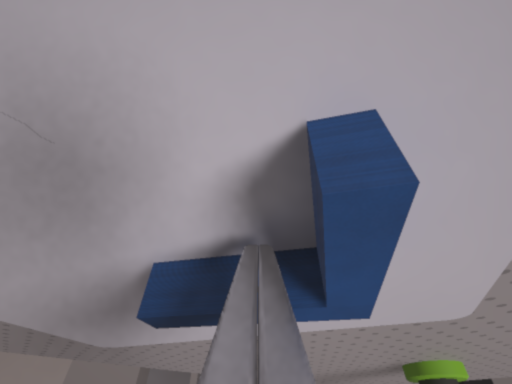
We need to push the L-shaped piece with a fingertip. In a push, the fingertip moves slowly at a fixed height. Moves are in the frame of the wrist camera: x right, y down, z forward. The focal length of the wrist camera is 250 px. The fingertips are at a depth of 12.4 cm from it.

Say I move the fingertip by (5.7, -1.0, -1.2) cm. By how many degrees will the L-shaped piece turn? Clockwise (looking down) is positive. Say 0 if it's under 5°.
12

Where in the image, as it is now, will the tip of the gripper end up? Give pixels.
(386, 232)

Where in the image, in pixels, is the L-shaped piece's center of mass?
(281, 269)

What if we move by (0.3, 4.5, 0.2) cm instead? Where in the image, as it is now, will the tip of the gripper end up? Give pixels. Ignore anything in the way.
(264, 337)

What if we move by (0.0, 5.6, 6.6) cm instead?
(257, 301)

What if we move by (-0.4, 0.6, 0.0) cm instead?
(250, 259)
